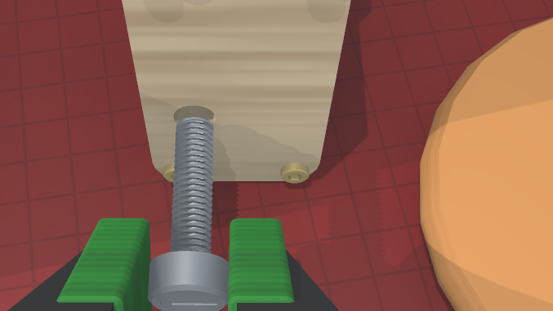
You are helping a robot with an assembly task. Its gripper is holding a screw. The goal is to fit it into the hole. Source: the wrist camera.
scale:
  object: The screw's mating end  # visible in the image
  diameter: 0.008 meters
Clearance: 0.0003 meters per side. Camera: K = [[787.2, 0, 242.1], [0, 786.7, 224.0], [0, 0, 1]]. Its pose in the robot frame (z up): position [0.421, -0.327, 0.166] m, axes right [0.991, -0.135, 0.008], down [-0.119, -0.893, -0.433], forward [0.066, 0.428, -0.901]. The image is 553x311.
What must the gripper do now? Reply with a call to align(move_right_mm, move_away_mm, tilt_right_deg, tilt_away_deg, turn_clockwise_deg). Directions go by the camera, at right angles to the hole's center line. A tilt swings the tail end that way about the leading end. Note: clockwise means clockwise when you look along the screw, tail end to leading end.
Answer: align(-0.2, -0.1, 0, 0, 0)
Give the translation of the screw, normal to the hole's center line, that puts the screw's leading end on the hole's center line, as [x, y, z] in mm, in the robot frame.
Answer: [-0.2, 0.0, 0.1]
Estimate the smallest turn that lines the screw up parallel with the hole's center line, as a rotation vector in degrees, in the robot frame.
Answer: [0, 0, 0]
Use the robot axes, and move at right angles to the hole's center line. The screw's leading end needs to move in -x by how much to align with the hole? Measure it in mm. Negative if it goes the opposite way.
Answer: 0
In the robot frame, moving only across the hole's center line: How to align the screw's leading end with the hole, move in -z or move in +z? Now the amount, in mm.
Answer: 0 mm
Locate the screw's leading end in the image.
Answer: [195, 126]
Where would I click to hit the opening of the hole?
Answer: [194, 117]
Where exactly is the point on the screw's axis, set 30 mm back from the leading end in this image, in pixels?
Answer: [190, 260]
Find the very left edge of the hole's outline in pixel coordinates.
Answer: [173, 116]
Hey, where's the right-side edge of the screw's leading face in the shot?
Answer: [213, 127]
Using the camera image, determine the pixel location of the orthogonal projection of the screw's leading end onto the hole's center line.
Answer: [194, 125]
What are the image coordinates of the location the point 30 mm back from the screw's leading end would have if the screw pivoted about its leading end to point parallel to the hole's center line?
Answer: [191, 260]
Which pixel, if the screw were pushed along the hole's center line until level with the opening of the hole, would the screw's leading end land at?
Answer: [195, 117]
